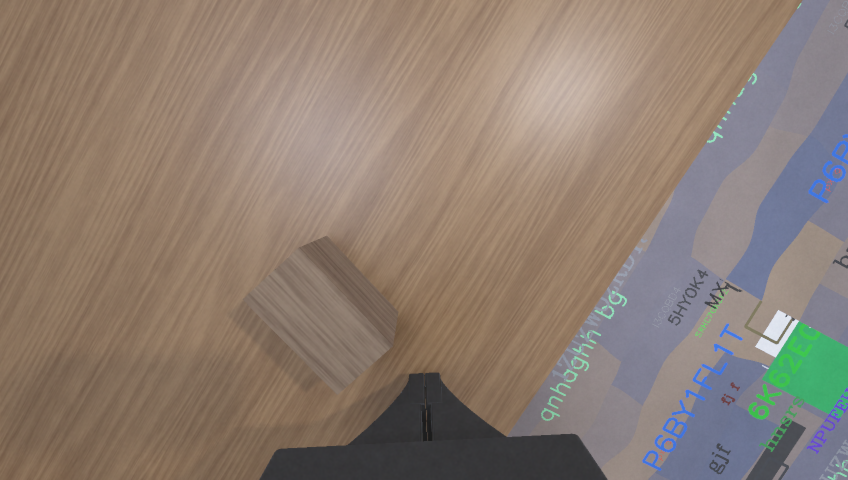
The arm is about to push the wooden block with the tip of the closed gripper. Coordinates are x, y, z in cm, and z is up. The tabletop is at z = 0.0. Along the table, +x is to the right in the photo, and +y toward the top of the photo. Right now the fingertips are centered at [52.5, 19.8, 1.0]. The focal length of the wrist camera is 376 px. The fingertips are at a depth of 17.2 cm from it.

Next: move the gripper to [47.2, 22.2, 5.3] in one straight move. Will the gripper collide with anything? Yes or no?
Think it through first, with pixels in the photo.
Path of the gripper's tip: [425, 392] to [270, 394]
Height above the table: 1.0 cm to 5.3 cm
After 2.8 cm, a finger hits the wooden block at [341, 391].
Answer: Yes
